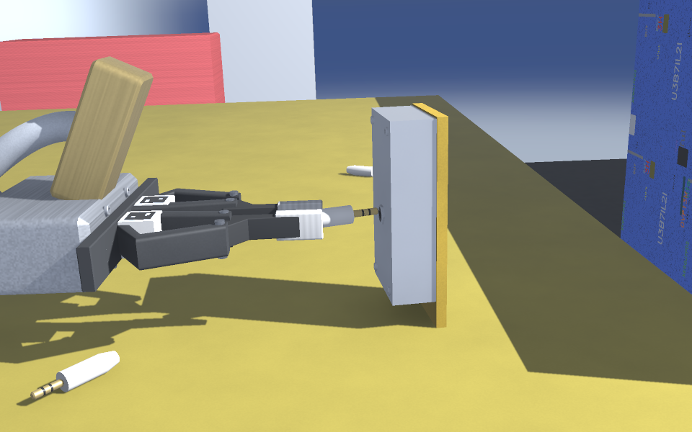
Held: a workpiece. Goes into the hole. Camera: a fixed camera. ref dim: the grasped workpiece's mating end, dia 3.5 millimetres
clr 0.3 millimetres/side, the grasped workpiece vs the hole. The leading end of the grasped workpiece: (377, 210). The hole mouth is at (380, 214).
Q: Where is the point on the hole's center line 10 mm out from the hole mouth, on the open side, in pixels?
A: (360, 216)
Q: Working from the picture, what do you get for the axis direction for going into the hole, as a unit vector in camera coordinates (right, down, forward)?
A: [0.99, -0.07, 0.13]
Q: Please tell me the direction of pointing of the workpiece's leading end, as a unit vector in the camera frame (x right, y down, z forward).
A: [0.95, -0.13, 0.30]
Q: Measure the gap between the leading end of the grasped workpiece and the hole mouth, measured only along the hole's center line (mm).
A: 1 mm
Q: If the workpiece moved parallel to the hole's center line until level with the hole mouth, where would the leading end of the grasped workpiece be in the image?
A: (379, 210)
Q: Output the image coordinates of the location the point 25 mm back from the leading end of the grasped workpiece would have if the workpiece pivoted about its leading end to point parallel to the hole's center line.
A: (327, 214)
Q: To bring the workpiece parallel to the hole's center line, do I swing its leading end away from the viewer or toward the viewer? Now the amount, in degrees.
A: toward, 9.9 deg
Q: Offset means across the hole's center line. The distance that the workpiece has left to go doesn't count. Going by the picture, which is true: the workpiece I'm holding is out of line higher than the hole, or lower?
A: higher
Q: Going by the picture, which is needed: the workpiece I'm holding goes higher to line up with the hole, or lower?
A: lower
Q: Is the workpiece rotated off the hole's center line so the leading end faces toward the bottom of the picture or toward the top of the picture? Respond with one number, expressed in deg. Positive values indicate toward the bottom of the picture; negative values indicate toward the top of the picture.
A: -3.3
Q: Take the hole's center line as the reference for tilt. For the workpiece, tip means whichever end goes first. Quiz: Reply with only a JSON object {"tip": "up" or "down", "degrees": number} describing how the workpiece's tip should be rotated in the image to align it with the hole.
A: {"tip": "down", "degrees": 3.3}
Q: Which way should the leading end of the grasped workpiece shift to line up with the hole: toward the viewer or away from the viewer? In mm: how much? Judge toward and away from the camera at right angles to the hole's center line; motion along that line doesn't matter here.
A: Hard to tell from this view: somewhere between 9 mm toward and 3 mm away. I'd look again from closer, or from another side.
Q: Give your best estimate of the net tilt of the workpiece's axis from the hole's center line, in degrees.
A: 10.4 deg
